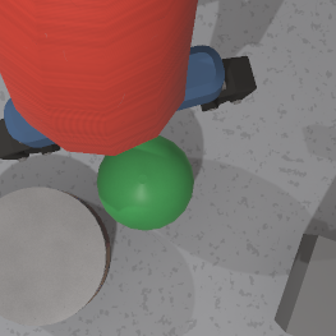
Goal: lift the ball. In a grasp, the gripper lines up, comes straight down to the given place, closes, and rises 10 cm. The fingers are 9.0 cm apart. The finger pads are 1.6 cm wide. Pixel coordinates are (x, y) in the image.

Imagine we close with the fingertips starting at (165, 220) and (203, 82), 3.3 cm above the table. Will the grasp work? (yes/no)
no
